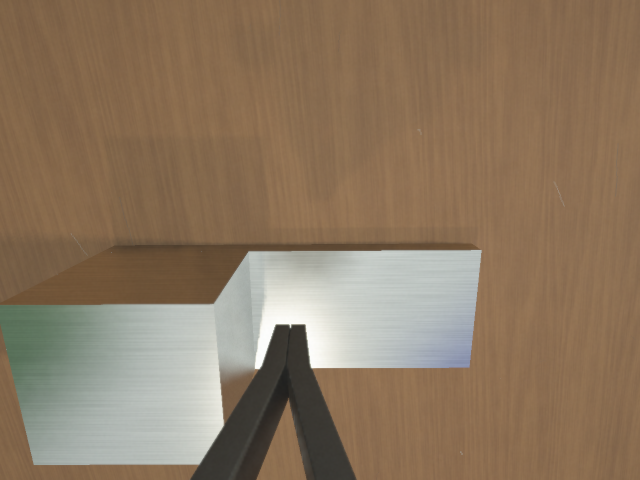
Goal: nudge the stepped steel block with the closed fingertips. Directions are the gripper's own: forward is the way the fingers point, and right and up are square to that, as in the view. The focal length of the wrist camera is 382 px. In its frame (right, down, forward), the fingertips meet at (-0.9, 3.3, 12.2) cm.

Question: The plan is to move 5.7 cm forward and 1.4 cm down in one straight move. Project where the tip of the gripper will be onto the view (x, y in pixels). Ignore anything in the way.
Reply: (301, 277)

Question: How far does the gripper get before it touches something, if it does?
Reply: About 5.2 cm
